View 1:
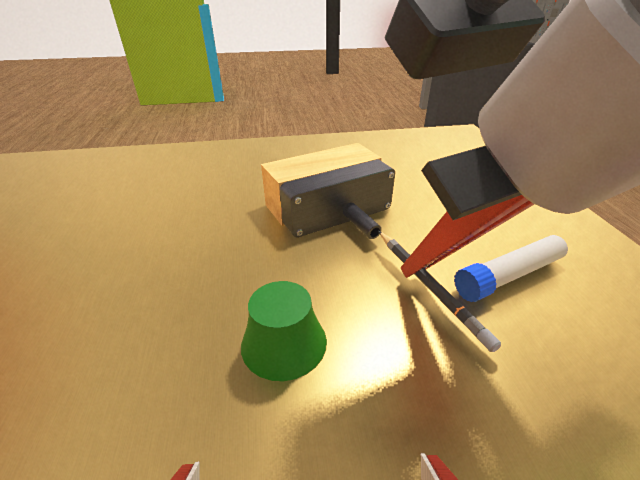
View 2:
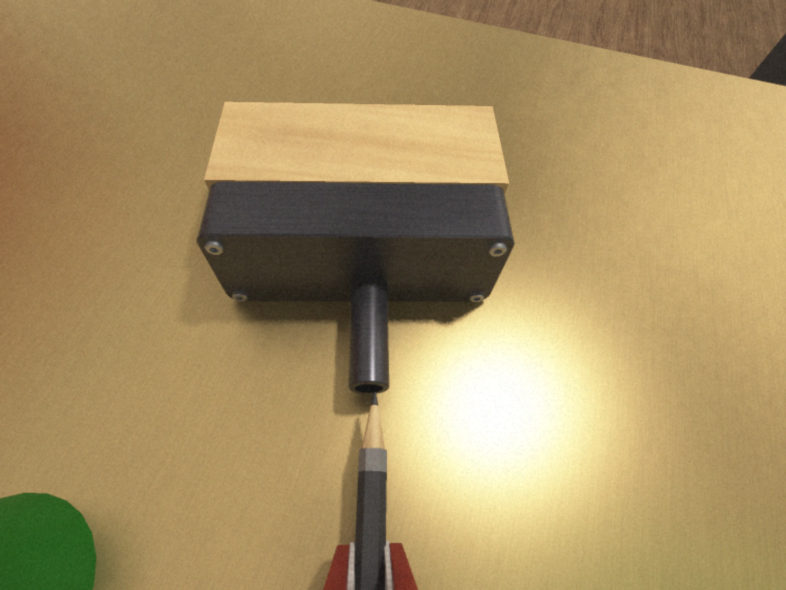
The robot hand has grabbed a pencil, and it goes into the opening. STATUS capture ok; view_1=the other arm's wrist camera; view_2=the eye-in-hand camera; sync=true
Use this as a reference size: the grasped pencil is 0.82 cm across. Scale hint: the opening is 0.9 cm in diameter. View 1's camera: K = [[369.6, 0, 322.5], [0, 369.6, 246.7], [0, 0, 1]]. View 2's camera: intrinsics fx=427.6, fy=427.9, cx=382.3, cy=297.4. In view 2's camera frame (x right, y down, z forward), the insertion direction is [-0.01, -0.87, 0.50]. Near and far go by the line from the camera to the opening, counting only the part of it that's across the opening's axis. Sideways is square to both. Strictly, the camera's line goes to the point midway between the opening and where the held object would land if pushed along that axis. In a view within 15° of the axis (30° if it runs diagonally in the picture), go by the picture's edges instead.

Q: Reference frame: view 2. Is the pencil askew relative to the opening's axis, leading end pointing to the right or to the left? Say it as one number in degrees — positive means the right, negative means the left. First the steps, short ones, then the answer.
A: Leading end at (374, 392)
30 mm back along its center line: (371, 500)
If it were straight, that would be at (375, 499)
The difference has a component of 3.5 px to the left
At about 3.64 px/mm, that's 3.5 / 3.64 = 1.0 mm
Its back end leans asin(1.0 / 30) = 2° that way, so its leading end points to the right
Final answer: 2
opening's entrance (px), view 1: (375, 232)
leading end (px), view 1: (378, 231)
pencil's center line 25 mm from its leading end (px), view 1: (397, 249)
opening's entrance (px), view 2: (368, 388)
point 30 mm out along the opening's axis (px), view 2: (368, 493)
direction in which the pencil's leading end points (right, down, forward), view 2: [0.02, -0.88, 0.47]
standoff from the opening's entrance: 1.9 mm
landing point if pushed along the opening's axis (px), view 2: (374, 386)
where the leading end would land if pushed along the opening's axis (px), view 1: (377, 229)
